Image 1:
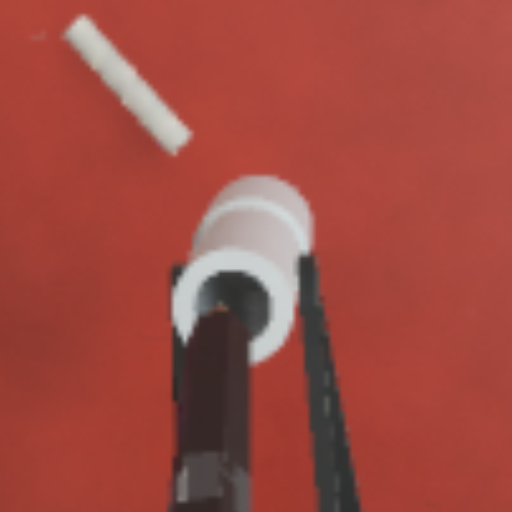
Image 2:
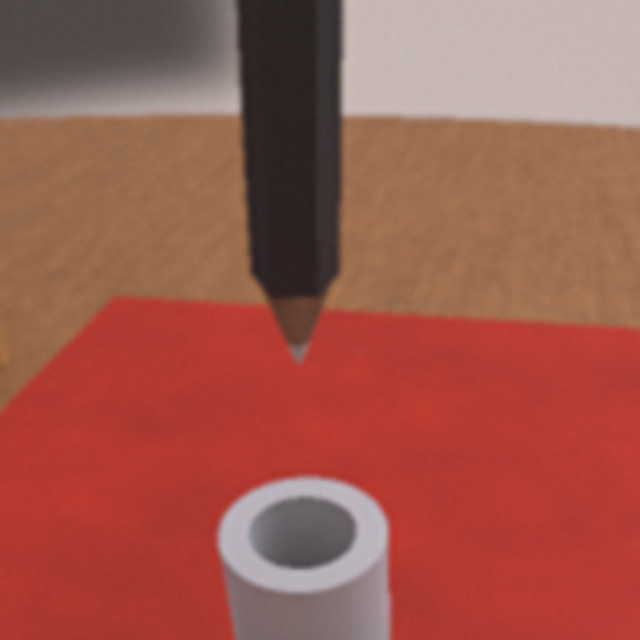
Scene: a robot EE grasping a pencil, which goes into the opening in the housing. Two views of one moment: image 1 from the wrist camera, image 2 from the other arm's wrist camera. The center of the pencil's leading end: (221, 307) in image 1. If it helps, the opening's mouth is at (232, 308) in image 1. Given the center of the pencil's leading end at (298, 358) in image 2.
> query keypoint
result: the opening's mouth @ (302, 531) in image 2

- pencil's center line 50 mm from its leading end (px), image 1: (210, 474)
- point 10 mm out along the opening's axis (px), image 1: (228, 323)
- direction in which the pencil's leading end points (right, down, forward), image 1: [-0.08, -0.28, 0.96]
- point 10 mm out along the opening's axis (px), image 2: (297, 464)
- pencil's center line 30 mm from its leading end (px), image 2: (291, 103)
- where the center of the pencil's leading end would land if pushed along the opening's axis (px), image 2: (308, 503)
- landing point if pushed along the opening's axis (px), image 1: (231, 277)

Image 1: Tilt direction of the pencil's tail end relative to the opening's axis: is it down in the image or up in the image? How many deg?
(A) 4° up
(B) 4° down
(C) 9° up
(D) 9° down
D

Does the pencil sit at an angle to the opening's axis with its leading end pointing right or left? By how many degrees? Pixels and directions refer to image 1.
left, 3°

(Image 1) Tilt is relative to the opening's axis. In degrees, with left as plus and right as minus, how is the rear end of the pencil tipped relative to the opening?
-3°

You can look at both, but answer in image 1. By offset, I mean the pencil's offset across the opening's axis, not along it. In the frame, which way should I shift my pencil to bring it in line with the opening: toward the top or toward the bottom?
bottom

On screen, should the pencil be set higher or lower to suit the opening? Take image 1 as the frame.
lower

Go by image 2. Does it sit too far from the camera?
Yes.
